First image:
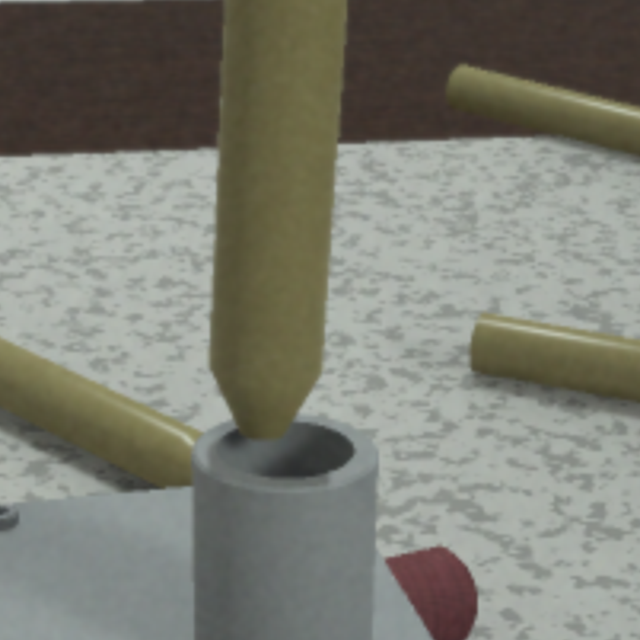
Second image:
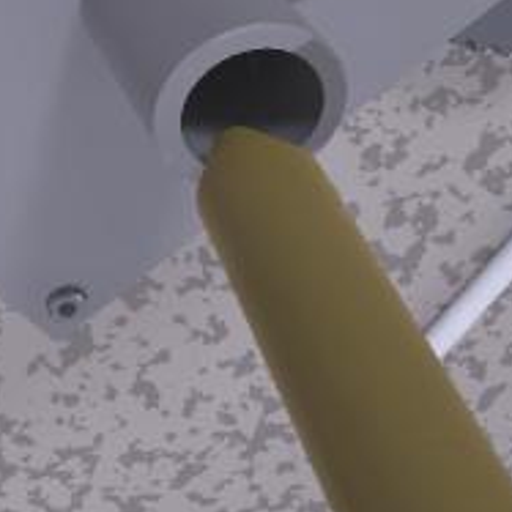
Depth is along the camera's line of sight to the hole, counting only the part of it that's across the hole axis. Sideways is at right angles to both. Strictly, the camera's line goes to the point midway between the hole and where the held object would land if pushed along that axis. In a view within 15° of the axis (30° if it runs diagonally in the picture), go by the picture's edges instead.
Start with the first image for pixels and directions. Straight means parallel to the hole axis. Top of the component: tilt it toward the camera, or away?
Toward

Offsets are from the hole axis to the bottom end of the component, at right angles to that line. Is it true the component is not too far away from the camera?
No

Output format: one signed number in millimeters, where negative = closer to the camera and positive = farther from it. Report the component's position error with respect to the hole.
3.0

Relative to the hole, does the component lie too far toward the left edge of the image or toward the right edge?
It lies too far toward the left edge.

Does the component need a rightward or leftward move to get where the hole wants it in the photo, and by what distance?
Rightward, 2.5 mm

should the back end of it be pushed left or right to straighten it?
left
